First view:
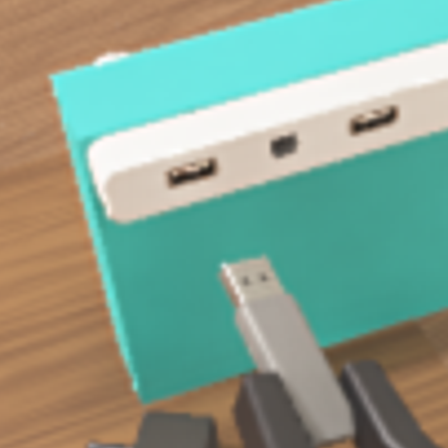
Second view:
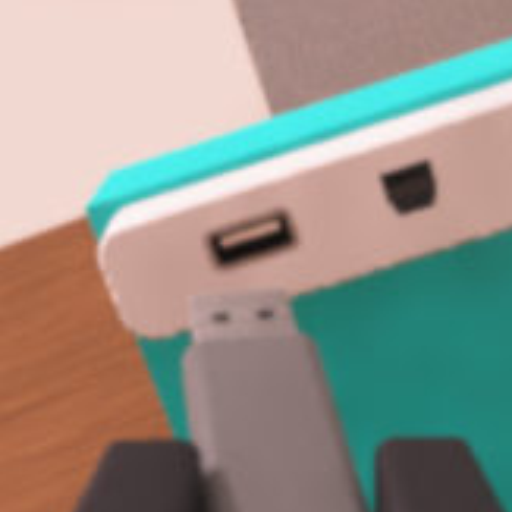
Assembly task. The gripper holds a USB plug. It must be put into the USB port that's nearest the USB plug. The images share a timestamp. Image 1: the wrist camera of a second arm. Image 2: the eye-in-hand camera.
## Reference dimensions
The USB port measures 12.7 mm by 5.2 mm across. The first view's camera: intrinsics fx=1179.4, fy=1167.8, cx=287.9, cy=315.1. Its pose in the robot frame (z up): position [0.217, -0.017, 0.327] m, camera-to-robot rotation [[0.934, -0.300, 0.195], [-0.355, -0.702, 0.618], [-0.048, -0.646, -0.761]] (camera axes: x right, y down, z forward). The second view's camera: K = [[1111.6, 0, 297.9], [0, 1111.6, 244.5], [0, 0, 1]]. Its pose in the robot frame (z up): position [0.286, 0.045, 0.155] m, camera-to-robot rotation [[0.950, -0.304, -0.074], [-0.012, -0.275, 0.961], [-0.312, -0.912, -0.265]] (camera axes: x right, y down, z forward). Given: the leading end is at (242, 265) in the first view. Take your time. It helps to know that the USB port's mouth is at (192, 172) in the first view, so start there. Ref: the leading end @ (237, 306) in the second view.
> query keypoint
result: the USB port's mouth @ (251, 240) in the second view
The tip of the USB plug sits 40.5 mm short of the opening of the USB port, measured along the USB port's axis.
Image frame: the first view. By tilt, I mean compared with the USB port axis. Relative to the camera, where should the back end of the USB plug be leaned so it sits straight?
Toward the camera
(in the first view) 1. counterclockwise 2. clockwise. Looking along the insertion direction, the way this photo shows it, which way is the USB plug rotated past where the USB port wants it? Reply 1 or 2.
2
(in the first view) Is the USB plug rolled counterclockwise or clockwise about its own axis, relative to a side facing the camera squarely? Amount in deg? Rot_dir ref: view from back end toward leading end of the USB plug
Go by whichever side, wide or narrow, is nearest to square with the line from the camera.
Hard to tell from this view: somewhere between 40° clockwise and 8° clockwise. A closer look or another angle would help.
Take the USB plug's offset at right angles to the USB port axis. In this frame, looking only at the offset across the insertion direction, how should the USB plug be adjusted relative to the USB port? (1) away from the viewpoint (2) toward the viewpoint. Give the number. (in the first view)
1
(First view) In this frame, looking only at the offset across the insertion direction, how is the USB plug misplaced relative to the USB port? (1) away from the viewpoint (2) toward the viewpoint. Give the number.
2
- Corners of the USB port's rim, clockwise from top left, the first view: (168, 172), (213, 159), (215, 173), (171, 186)
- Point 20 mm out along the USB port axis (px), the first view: (215, 220)
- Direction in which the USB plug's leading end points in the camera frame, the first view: [-0.42, -0.83, 0.37]
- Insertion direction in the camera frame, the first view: [-0.35, -0.70, 0.62]
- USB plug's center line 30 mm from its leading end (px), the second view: (273, 465)
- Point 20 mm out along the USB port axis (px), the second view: (247, 278)
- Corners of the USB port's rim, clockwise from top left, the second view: (208, 237), (284, 213), (294, 243), (219, 267)
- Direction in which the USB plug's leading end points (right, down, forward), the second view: [-0.17, -0.49, 0.86]
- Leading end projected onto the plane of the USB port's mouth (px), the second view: (247, 222)
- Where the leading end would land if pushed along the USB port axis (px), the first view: (192, 164)
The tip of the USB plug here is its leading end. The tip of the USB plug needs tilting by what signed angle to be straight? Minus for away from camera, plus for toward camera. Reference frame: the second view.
-13°
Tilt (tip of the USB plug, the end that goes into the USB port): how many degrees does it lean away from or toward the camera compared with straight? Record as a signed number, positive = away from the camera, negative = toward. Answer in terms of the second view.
-13°
